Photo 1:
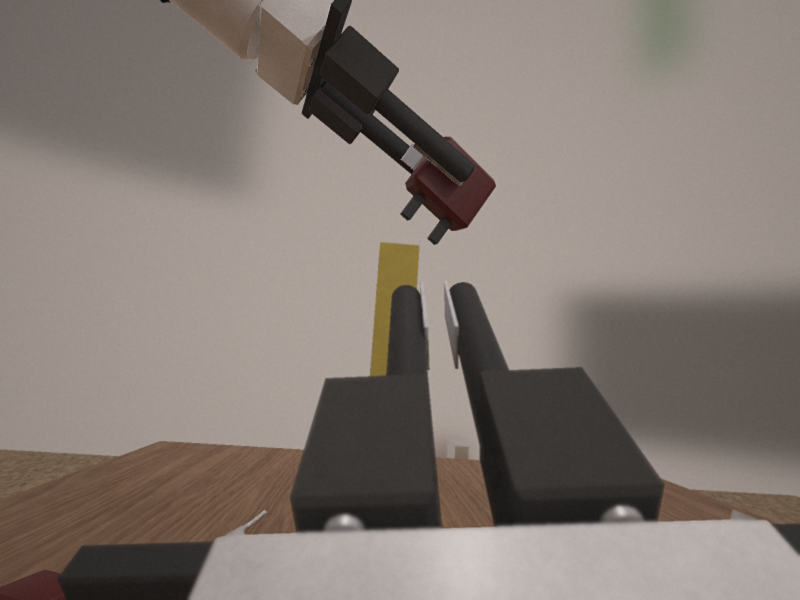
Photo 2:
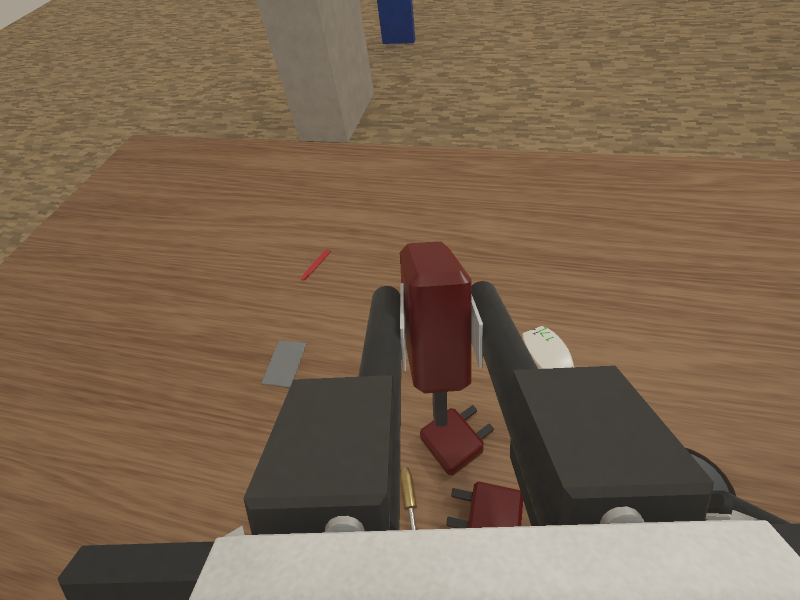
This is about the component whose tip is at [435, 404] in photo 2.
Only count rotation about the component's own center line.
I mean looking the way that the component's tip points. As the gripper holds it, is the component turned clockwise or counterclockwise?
Counterclockwise
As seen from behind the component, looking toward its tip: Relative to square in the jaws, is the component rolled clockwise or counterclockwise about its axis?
Counterclockwise
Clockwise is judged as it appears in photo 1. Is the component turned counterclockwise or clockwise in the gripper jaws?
Clockwise
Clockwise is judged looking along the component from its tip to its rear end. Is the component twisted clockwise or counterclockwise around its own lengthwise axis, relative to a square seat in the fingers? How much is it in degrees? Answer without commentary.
Clockwise, 4 degrees
